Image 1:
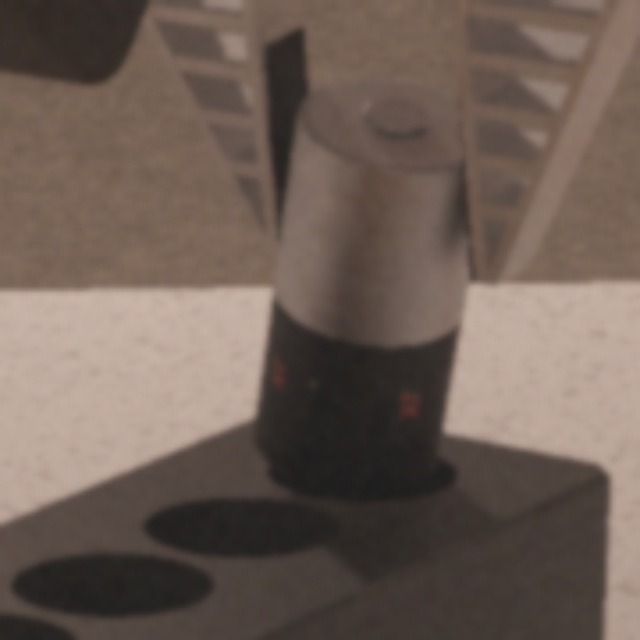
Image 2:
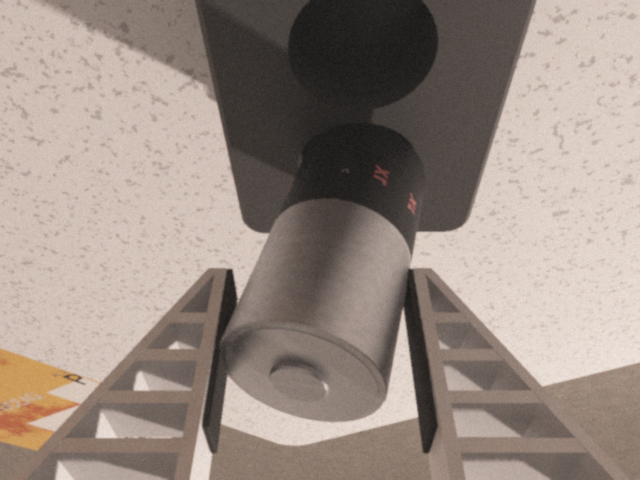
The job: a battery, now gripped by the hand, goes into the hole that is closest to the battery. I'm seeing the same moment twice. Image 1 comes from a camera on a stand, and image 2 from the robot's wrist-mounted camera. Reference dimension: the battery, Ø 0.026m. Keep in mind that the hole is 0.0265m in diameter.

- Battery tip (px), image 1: [345, 445]
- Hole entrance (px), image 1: [362, 473]
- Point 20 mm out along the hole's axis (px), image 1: [365, 332]
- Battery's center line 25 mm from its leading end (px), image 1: [370, 287]
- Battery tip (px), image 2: [363, 175]
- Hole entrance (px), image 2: [357, 169]
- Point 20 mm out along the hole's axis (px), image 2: [360, 242]
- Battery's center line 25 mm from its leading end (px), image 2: [337, 259]
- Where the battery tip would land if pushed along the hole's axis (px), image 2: [362, 160]
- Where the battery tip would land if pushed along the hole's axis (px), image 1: [345, 476]

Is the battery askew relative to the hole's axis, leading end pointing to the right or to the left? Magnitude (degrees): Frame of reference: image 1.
Left, 7°

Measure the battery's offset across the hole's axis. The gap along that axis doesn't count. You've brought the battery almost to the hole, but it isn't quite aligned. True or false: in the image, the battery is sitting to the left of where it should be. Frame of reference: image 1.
True

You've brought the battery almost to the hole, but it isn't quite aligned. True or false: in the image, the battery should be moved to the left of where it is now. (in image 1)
False

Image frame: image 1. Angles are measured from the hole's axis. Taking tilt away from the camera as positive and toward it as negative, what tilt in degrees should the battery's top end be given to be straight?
+15°

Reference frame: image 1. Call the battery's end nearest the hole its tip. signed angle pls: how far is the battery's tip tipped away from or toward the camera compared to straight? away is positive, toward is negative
+15°

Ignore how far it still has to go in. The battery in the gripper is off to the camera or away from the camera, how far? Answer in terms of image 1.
To the camera, 1.7 mm.

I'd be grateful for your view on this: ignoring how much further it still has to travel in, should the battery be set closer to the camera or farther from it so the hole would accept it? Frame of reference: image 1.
farther

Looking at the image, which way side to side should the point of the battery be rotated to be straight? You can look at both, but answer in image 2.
Left

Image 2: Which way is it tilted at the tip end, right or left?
right
